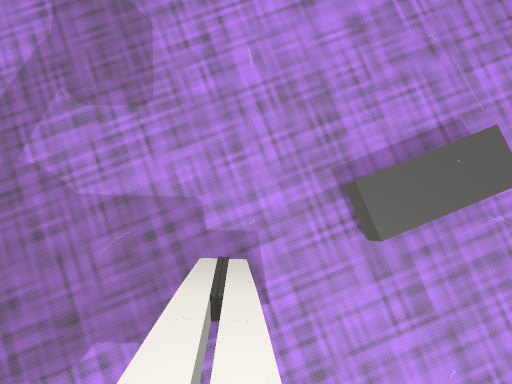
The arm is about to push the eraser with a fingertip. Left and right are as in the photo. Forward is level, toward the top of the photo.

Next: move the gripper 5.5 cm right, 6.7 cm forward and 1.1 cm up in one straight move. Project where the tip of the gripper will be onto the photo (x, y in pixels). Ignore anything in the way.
[373, 84]

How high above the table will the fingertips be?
1.9 cm

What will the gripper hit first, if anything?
Nothing

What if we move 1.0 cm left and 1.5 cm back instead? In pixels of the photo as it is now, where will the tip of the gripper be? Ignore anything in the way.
[196, 311]

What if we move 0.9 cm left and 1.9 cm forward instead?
[200, 216]
